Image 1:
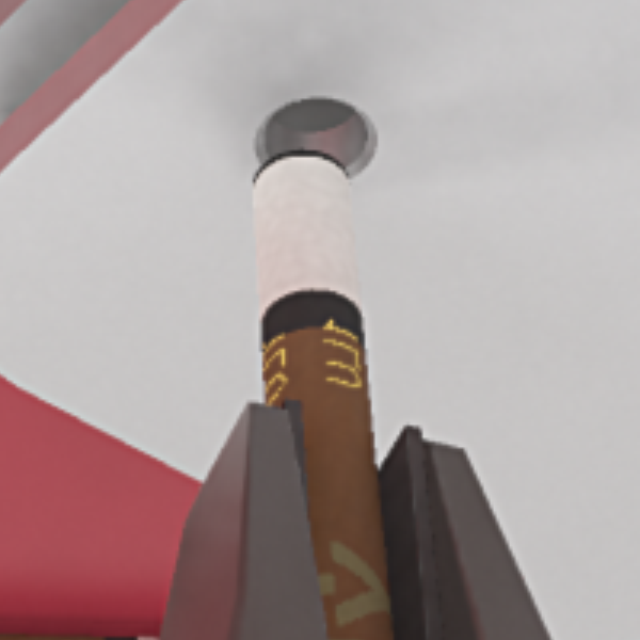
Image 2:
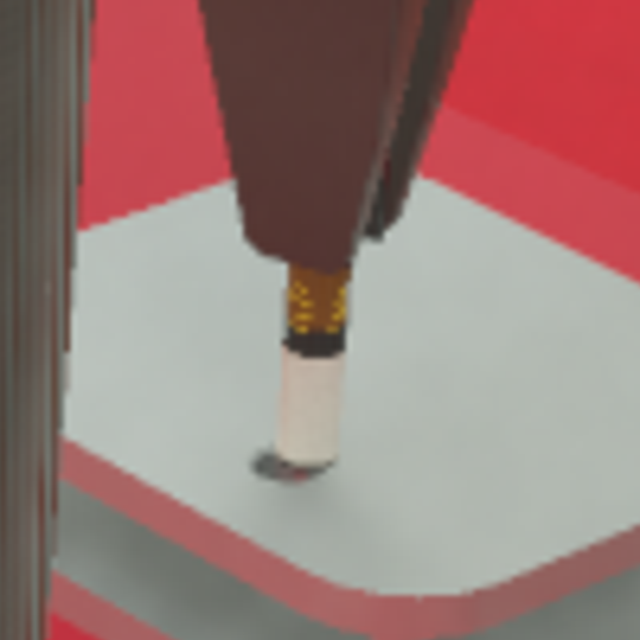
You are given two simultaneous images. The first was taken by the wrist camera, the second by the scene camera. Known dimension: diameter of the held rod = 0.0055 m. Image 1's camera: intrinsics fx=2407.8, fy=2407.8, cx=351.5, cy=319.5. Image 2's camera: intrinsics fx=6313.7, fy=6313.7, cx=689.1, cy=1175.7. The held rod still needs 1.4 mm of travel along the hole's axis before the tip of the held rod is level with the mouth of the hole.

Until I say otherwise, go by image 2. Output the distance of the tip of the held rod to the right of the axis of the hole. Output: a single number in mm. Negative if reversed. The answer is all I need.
2

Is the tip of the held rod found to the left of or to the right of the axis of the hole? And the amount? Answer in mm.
right, 2 mm

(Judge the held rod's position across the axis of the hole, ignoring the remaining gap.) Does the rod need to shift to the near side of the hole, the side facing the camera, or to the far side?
far

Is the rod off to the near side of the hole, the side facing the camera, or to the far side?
near
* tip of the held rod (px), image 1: [301, 185]
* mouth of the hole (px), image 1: [316, 143]
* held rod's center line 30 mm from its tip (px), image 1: [333, 607]
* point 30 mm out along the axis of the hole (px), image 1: [348, 562]
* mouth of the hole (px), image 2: [285, 464]
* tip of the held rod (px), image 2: [306, 456]
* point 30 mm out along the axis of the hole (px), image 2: [307, 156]
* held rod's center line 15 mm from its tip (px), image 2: [317, 304]
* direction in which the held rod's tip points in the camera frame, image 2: [-0.09, 0.83, 0.55]
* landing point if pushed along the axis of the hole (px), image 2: [305, 470]
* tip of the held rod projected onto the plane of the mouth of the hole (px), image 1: [299, 168]

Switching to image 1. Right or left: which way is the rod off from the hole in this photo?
It's off to the left.

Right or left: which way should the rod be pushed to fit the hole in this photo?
It should be pushed to the right.

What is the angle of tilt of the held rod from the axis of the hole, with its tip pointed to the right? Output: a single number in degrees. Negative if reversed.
0
